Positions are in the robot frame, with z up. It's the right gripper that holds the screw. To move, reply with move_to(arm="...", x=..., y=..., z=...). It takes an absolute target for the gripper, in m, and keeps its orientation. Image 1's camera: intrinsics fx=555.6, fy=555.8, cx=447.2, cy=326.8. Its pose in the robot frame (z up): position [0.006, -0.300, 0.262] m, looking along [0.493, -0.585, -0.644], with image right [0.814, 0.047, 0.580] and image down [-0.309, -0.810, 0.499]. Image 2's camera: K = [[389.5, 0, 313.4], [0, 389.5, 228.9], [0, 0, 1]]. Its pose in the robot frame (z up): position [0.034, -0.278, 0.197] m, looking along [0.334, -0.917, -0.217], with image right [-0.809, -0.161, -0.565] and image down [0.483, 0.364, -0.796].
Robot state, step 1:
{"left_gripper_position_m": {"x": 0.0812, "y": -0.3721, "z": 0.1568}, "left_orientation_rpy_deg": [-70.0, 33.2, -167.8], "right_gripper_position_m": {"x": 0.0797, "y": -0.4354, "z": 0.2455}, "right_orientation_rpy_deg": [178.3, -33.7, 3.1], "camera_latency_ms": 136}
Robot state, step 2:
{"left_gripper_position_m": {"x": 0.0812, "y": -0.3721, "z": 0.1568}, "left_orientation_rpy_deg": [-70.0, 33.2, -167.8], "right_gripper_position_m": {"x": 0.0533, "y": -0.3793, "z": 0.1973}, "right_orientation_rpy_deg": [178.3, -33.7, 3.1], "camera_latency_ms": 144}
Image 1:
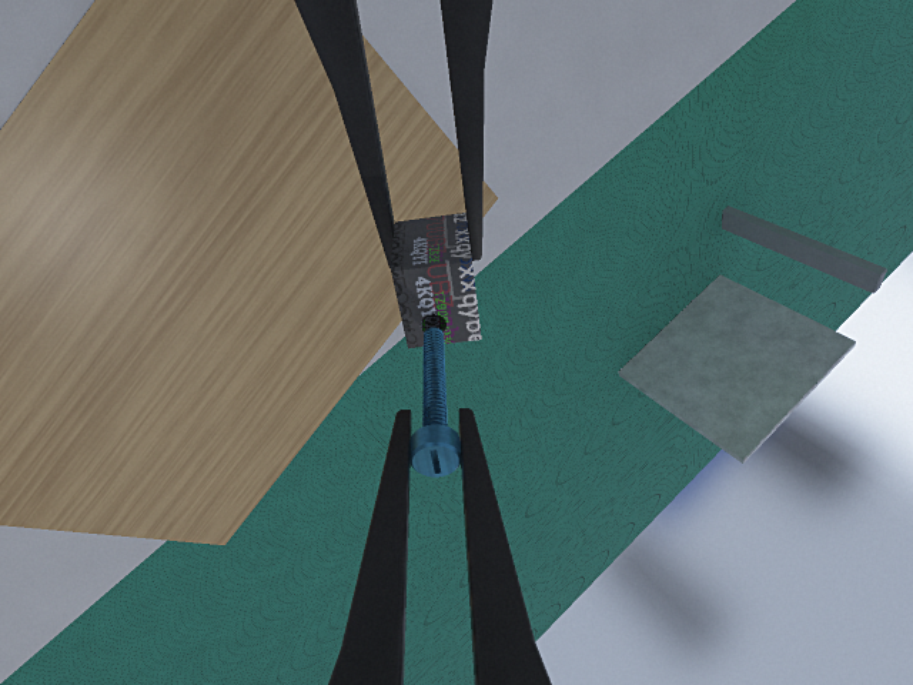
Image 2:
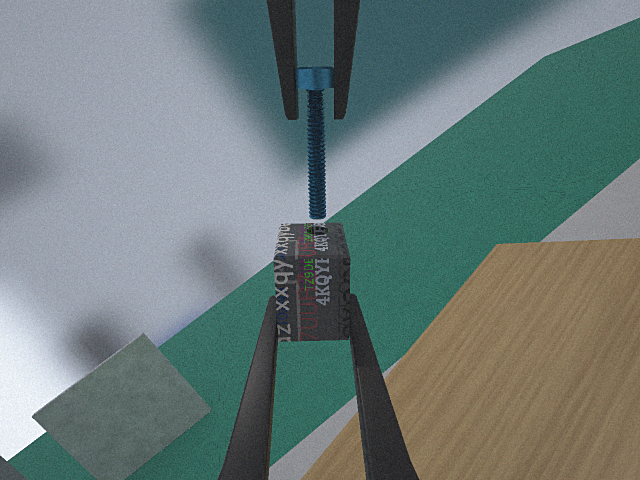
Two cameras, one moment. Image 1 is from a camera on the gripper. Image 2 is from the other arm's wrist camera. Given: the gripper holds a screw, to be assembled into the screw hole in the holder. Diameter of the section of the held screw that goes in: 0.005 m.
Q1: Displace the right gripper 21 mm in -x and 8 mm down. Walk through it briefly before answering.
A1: Now at {"x": 0.0533, "y": -0.3793, "z": 0.1973}
Move by {"x": -0.0210, "y": 0.0000, "z": -0.0080}
x: 0.0533 - 0.0210 = 0.0323
y: -0.3793 + 0.0000 = -0.3793
z: 0.1973 - 0.0080 = 0.1893
So: move_to(arm="right", x=0.0323, y=-0.3793, z=0.1893)
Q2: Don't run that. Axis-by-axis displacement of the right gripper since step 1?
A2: {"x": -0.0264, "y": 0.0561, "z": -0.0482}
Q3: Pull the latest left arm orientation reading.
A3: [-70.0, 33.2, -167.8]
